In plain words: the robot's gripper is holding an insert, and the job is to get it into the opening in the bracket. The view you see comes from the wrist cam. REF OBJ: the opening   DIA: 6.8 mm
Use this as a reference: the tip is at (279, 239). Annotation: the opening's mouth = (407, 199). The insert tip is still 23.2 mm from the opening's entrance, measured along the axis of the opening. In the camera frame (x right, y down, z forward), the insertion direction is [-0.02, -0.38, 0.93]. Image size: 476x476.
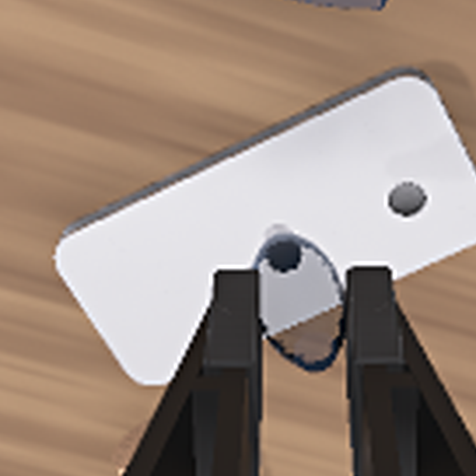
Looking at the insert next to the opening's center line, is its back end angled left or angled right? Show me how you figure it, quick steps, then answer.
Tip at (279, 239)
30 mm back along its center line: (301, 307)
If it were straight, that would be at (277, 331)
The difference has a component of 26.2 px right
At about 6.65 px/mm, that's 26.2 / 6.65 = 3.9 mm
Its back end leans asin(3.9 / 30) = 7° that way, so its tip points left
Answer: right
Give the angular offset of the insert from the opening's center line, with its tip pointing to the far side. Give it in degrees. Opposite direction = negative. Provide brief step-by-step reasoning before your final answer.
If it were straight, the insert would be seen about 27° from end-on
It's seen about 21° from end-on
Its back end leans 27 - 21 = 6° to the near side, so its tip points to the far side
Answer: 6
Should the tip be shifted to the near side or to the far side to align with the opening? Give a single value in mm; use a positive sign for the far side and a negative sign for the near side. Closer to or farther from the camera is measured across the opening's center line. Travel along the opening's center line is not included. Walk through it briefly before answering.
Tip at (279, 239), opening at (407, 199)
Gap along the axis ≈ 23.2 mm
Pushed straight in, it lands at (280, 182)
Its miss has a component of 27.9 px to the near side
Scale that way ≈ 4.75 px/mm
Offset = 27.9 / 4.75 = 5.9 mm
Answer: 5.9
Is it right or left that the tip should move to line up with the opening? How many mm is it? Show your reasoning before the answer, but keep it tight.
Tip at (279, 239), opening at (407, 199)
Gap along the axis ≈ 23.2 mm
Pushed straight in, it lands at (280, 182)
Its miss has a component of 125.0 px left
Scale that way ≈ 5.25 px/mm
Offset = 125.0 / 5.25 = 23.8 mm
Answer: right, 23.8 mm
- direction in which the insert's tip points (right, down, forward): [-0.13, -0.25, 0.96]
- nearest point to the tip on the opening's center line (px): (418, 257)
